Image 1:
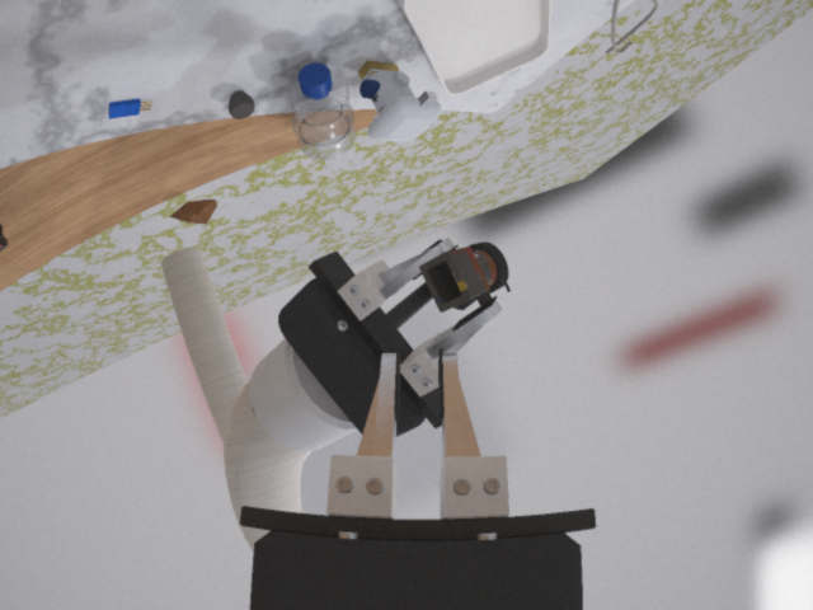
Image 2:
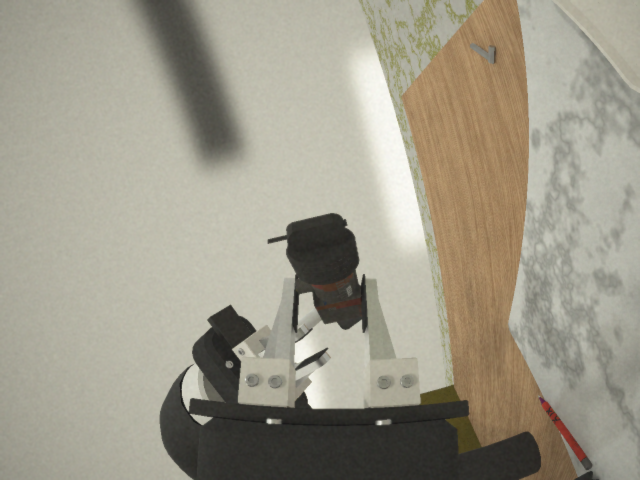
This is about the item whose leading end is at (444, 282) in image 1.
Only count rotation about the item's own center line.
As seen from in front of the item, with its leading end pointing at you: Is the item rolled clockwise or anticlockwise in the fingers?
Clockwise
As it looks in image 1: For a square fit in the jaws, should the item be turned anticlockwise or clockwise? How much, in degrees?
Anticlockwise, 9°
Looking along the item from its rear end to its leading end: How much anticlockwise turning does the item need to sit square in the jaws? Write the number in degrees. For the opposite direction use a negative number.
-9
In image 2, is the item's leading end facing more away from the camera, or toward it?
Away
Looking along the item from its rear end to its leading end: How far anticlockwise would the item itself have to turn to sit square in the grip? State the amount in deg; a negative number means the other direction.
-9
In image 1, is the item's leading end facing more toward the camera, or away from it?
Toward
